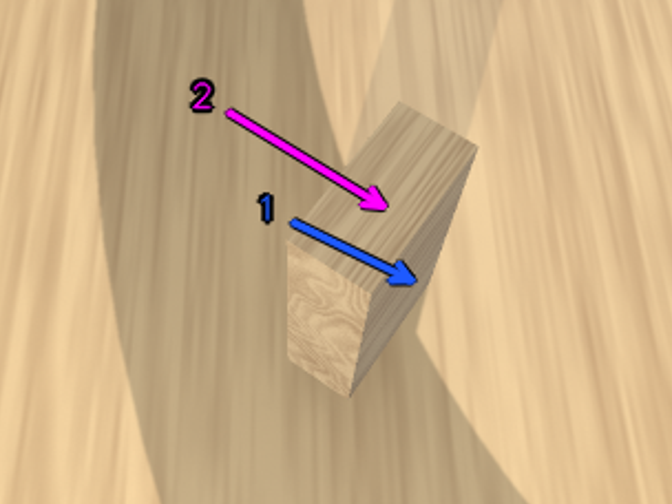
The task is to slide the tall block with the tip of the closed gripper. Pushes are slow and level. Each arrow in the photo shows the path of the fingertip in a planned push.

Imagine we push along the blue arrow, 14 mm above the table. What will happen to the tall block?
It slides, and turns clockwise by about 55° (seen from above).
